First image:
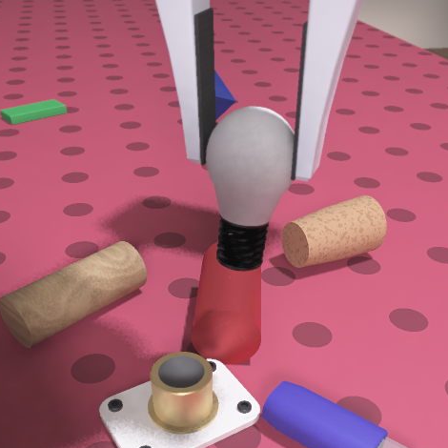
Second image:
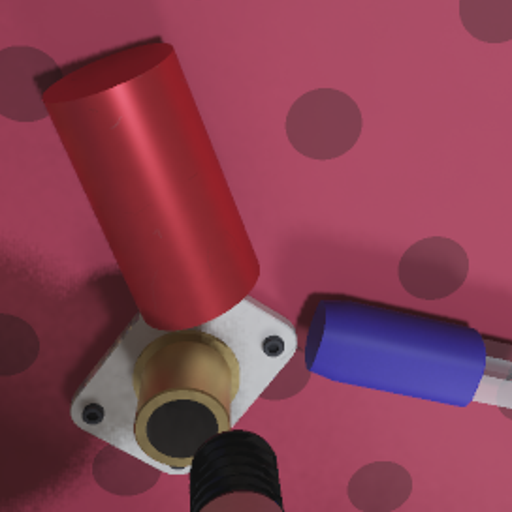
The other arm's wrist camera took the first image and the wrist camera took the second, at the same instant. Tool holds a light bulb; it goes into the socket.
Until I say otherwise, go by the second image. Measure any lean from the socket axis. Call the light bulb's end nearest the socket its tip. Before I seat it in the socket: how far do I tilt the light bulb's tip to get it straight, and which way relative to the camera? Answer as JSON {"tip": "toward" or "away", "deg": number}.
{"tip": "toward", "deg": 5}
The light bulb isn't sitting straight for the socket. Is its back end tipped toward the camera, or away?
Toward
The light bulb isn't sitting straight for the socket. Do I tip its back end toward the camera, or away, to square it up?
Away
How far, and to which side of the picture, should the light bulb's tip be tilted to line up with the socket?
3° to the right
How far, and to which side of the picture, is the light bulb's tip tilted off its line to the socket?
3° to the left
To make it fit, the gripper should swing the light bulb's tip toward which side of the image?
Right
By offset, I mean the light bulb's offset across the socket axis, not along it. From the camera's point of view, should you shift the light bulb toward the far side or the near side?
The far side
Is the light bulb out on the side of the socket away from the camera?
No
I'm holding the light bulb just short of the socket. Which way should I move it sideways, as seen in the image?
Left.
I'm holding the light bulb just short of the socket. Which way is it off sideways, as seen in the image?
Right.
